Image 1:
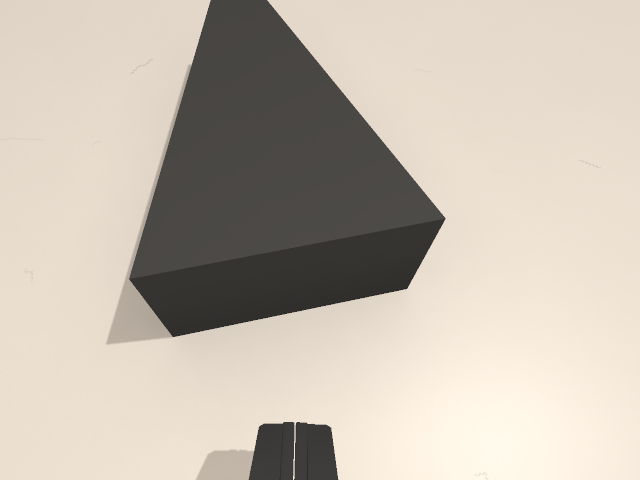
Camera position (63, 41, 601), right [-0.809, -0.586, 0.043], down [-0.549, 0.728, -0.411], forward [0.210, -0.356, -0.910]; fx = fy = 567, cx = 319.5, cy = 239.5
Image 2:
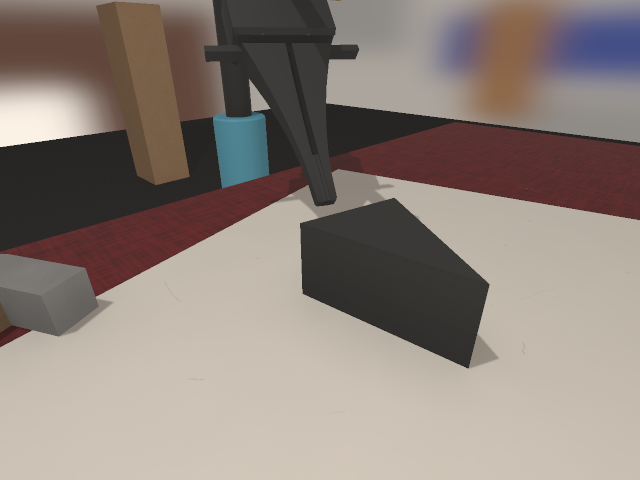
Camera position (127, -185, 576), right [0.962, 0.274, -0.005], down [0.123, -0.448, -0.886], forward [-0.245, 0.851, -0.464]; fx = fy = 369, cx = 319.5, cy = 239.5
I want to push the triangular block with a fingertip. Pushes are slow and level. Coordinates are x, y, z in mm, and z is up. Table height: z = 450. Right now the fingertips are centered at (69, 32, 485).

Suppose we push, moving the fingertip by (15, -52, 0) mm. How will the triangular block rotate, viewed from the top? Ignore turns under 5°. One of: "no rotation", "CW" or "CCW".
CCW

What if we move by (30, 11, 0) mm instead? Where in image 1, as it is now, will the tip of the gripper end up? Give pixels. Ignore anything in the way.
(138, 391)

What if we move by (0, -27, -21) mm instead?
(362, 349)
